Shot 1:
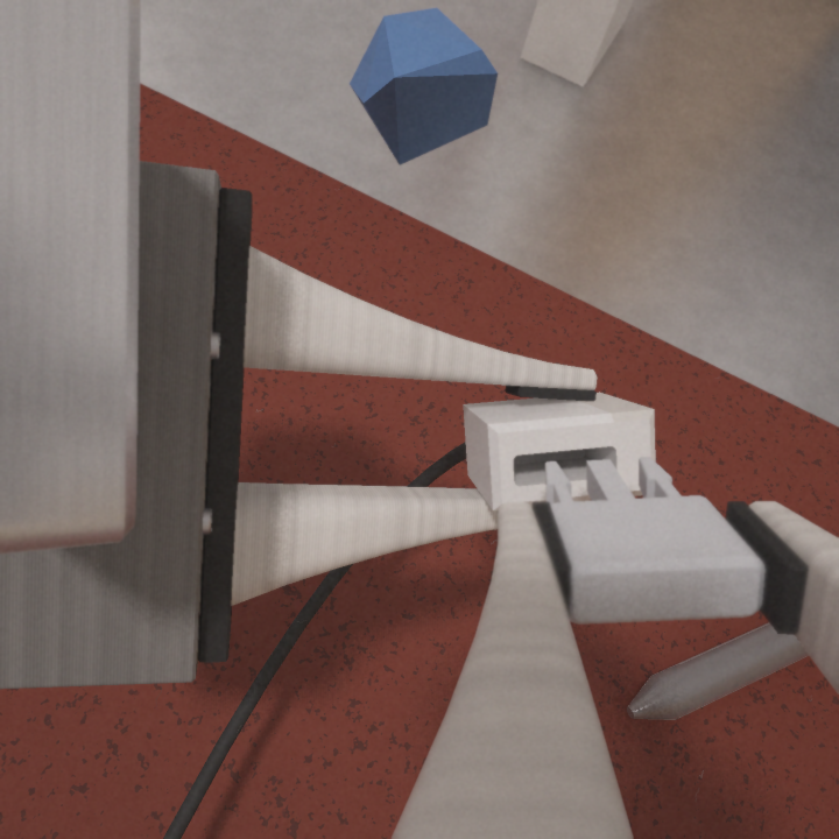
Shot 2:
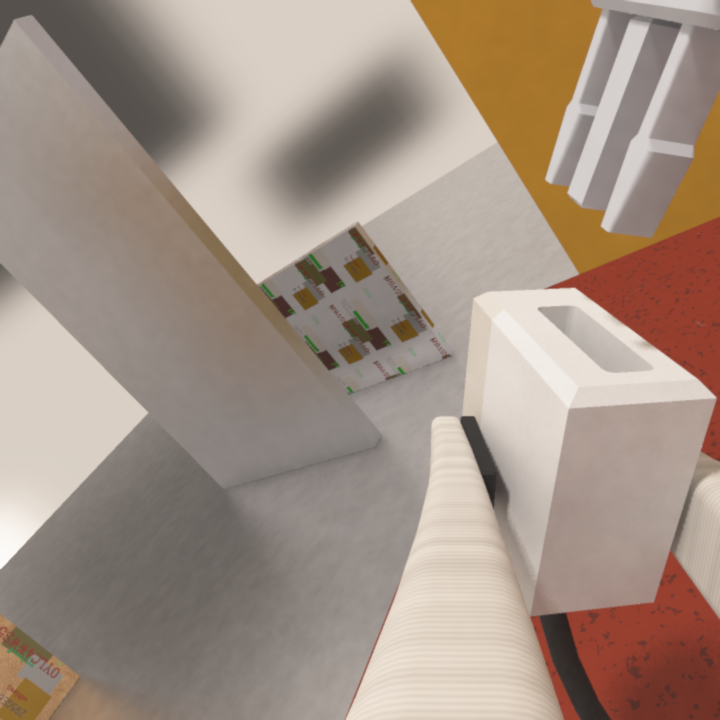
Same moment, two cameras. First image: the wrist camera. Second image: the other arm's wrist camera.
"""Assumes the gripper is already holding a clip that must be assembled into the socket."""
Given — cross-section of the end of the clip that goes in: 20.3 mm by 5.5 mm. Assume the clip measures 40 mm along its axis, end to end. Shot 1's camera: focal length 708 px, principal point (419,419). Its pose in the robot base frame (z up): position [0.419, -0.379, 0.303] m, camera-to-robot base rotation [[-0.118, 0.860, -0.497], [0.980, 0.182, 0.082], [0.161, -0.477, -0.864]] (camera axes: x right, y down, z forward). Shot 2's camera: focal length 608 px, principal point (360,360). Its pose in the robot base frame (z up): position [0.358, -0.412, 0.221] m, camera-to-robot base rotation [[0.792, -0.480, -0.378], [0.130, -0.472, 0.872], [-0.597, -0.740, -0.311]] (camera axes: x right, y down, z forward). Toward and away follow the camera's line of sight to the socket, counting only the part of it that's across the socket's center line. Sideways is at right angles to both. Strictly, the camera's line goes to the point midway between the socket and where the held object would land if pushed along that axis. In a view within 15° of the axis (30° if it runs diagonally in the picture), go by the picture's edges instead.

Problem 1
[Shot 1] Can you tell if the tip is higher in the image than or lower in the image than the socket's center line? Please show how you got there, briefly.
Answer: Tip at (597,473), socket at (565,466)
Gap along the axis ≈ 16.8 mm
Pushed straight in, it lands at (569,455)
Its miss has a component of 10.8 px up in the image
Scale that way ≈ 4.91 px/mm
Offset = 10.8 / 4.91 = 2.2 mm
Answer: higher
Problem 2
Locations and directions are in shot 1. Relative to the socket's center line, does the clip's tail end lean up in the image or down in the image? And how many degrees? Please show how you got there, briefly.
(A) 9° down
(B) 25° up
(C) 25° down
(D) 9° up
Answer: Tip at (597,473)
30 mm back along its center line: (643,555)
If it were straight, that would be at (673,523)
The difference has a component of 33.3 px down in the image
At about 7.15 px/mm, that's 33.3 / 7.15 = 4.7 mm
Its tail end leans asin(4.7 / 30) = 9° that way, so its tip points up in the image
Answer: A
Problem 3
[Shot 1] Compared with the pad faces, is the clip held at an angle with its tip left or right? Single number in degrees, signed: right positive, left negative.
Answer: 0
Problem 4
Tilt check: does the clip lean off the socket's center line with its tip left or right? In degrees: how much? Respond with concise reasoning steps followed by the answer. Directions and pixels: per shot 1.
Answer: Tip at (597,473)
30 mm back along its center line: (643,555)
If it were straight, that would be at (673,523)
The difference has a component of 26.3 px left
At about 7.15 px/mm, that's 26.3 / 7.15 = 3.7 mm
Its tail end leans asin(3.7 / 30) = 7° that way, so its tip points right
Answer: right, 7°
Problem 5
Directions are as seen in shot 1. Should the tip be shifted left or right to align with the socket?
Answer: left
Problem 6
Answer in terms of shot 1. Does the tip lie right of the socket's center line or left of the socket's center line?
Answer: right
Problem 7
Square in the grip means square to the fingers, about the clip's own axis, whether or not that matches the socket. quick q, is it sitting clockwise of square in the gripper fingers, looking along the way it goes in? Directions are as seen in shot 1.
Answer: no
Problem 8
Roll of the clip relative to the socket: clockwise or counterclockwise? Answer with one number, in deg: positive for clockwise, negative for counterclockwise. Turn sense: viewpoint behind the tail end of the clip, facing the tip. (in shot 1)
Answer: 0
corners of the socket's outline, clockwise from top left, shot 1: (512,455), (616,445), (617,476), (514,486)
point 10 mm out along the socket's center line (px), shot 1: (581,477)
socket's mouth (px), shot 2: (589,335)
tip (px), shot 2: (593,205)
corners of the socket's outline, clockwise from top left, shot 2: (534,306), (575,305), (657,370), (606,373)
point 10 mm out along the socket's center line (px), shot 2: (603,261)
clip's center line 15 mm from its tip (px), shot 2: (646,70)
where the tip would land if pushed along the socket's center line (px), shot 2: (571,333)
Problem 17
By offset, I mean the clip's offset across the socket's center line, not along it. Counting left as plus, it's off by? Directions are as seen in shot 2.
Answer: 2.3 mm
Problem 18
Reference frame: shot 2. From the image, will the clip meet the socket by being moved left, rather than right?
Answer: No
